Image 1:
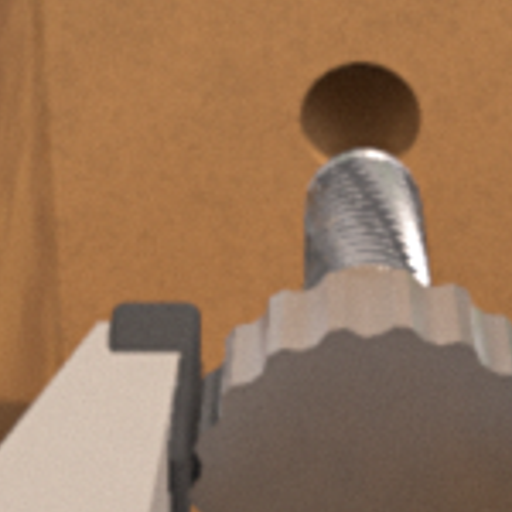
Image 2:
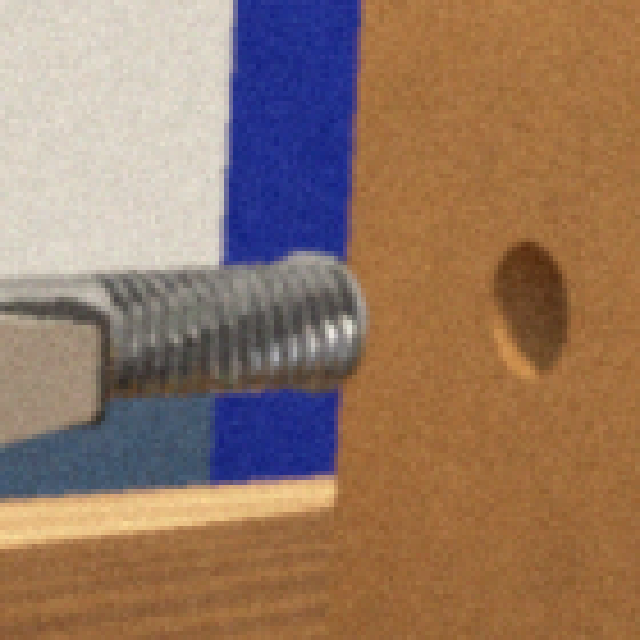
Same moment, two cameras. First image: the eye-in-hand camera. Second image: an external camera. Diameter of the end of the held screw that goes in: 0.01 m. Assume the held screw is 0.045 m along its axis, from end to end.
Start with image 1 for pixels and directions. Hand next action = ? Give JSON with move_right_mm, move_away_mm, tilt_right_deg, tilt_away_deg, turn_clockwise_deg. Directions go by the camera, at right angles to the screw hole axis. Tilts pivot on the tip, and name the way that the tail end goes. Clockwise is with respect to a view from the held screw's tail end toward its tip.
{"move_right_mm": 0.0, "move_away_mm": -0.2, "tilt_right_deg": 0, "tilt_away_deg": 0, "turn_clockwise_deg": 0}
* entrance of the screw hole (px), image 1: [360, 119]
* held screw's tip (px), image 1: [363, 202]
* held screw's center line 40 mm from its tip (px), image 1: [374, 448]
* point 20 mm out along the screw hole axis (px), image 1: [363, 208]
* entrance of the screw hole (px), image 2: [528, 309]
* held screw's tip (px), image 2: [338, 323]
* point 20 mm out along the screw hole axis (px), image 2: [318, 321]
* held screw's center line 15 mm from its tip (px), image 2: [168, 332]
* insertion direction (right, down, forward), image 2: [0.83, -0.02, 0.55]
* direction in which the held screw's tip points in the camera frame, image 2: [0.83, -0.02, 0.55]
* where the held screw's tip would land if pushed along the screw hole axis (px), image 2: [528, 312]
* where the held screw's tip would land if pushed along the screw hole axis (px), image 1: [360, 121]
